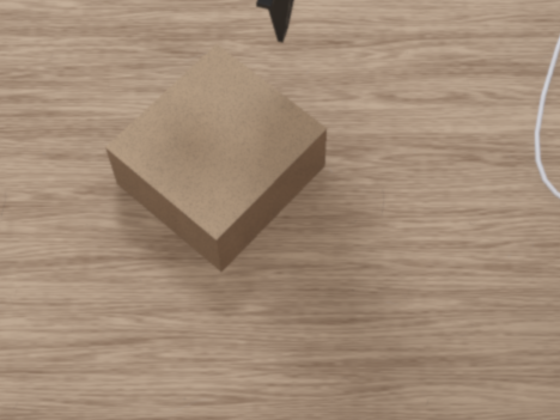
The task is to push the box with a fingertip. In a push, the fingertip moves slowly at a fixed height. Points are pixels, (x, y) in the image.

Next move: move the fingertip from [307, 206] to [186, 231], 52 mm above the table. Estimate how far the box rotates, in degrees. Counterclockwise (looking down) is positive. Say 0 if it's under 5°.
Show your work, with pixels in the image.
In the image, it goes mostly left.
The center of mass is at [219, 156]. Projected to the push's height, it's at [217, 145].
The push's line passes below the center of mass.
Pushing left, below the center of mass, turns it clockwise.
Answer: -21
